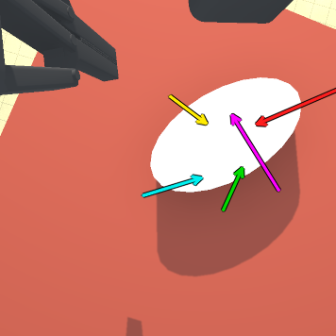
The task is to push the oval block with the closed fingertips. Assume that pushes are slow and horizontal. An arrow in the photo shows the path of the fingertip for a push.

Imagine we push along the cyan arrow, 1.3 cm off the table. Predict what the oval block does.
It slides, and turns counterclockwise by about 10° (seen from above).
